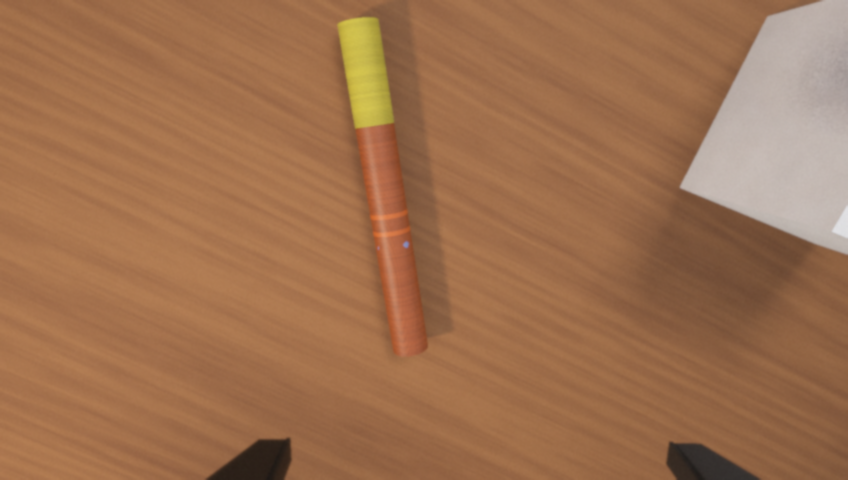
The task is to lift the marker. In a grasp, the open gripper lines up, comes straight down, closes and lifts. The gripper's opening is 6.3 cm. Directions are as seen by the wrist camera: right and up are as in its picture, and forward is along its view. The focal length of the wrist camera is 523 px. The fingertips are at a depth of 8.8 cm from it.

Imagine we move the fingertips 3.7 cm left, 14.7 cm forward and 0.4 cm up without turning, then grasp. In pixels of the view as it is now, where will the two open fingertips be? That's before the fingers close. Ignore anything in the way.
(291, 307) and (431, 309)

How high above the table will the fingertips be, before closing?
0.7 cm

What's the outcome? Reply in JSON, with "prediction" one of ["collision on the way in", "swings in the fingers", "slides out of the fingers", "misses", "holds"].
{"prediction": "holds"}

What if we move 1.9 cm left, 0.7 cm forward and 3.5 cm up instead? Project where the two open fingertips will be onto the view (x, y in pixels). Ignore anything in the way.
(193, 240) and (542, 244)

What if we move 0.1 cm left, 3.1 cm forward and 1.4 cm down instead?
(319, 454) and (597, 457)

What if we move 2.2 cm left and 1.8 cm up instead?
(162, 341) and (537, 345)

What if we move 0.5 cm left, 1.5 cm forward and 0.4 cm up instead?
(286, 396) and (606, 399)

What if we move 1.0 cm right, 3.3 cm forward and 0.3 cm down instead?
(373, 406) and (646, 409)
